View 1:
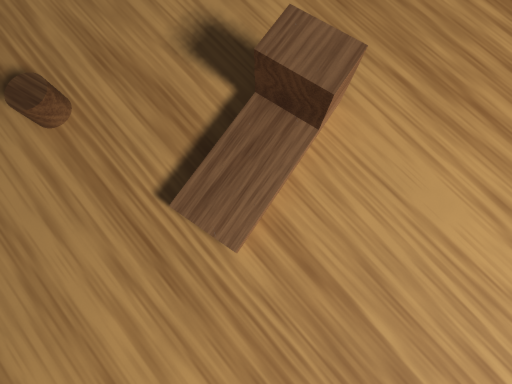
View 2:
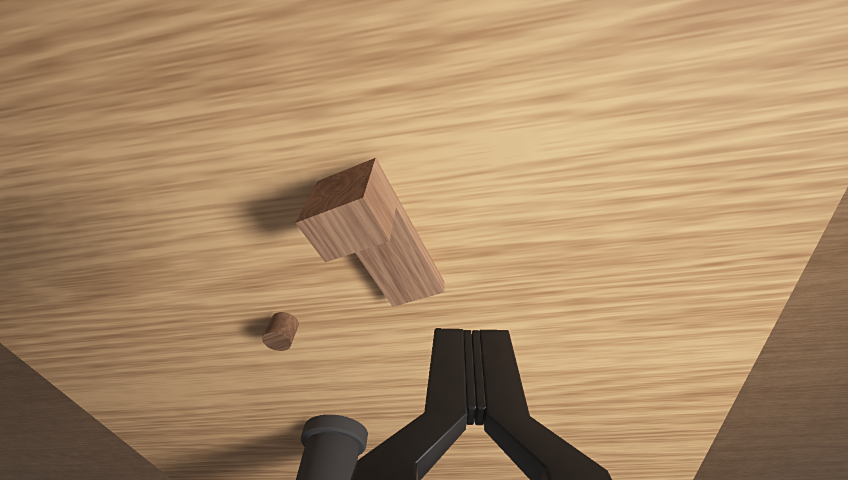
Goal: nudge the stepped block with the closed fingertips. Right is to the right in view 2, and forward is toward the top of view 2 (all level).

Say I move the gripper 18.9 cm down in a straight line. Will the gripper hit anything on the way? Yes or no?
No
